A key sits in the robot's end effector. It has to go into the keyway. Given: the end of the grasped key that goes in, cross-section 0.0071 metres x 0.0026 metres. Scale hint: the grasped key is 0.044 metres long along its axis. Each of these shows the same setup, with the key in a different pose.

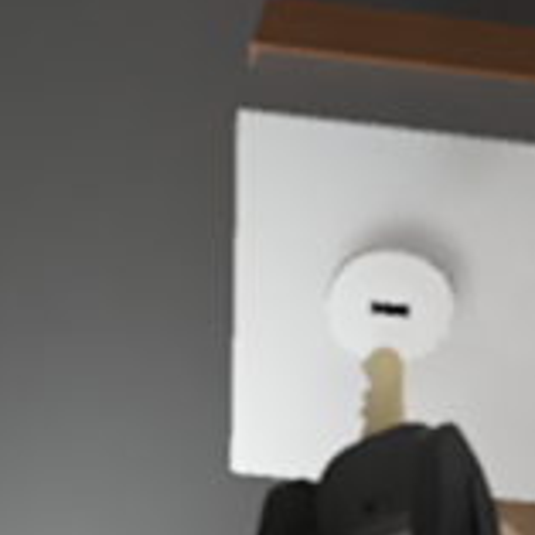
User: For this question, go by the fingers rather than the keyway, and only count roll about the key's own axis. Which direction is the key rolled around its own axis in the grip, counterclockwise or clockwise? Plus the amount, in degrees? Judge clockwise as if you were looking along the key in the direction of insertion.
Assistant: 0 degrees

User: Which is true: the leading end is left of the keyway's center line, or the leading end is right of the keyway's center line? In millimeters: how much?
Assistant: left, 1 mm

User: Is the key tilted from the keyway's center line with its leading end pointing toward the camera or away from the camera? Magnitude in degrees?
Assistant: 0 degrees

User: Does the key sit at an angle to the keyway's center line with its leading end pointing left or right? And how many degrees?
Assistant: left, 2 degrees
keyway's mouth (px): (390, 309)
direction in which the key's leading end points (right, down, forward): [0.01, -0.69, 0.73]
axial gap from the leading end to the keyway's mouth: 12 mm

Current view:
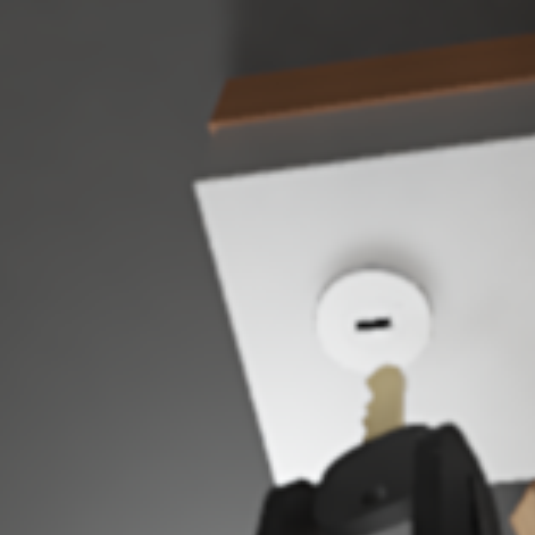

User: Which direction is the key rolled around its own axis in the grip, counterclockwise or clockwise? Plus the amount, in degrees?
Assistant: 0 degrees

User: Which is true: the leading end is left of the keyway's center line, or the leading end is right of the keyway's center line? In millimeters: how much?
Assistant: right, 3 mm

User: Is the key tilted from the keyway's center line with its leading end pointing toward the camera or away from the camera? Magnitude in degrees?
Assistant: away, 5 degrees

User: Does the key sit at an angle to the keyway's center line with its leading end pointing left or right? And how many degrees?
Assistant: 0 degrees
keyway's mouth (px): (373, 324)
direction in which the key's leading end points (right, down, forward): [0.03, -0.59, 0.80]
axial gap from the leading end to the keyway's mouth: 25 mm
